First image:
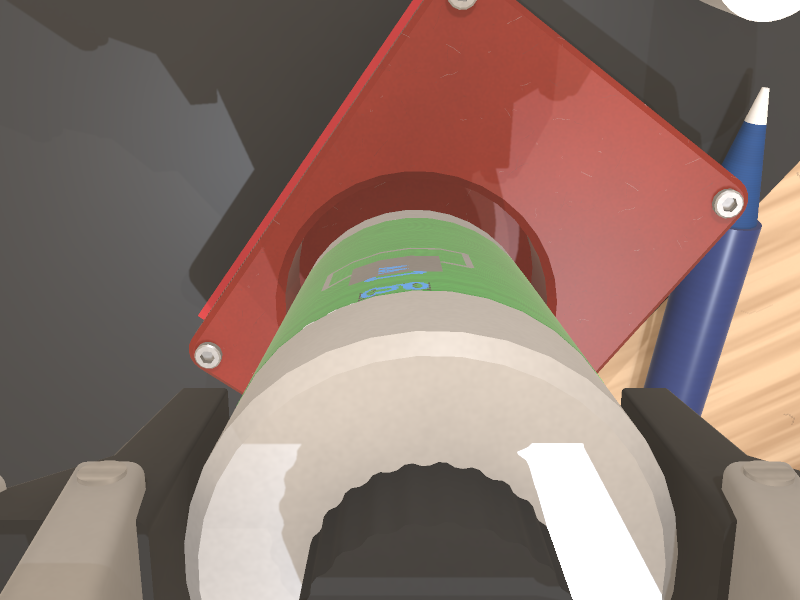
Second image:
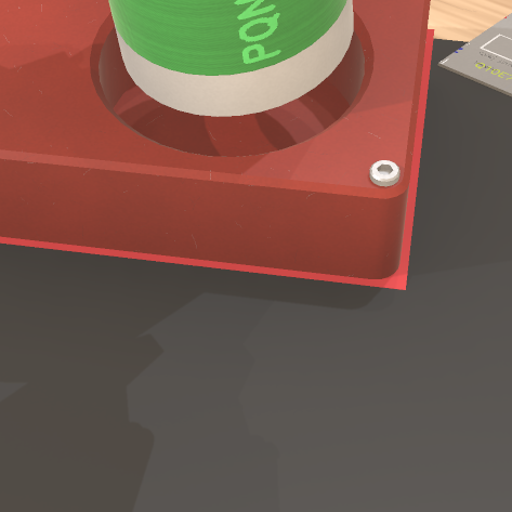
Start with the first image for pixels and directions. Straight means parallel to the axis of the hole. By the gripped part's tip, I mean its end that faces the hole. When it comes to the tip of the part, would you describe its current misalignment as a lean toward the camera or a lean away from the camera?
Away
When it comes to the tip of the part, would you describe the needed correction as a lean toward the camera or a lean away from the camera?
Toward
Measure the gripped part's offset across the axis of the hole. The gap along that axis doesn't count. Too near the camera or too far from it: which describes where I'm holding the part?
Too far from it.
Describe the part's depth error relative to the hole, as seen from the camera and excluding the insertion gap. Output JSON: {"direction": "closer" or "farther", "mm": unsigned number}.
{"direction": "farther", "mm": 1.5}
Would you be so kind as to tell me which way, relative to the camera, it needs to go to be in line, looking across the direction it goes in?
Toward the camera
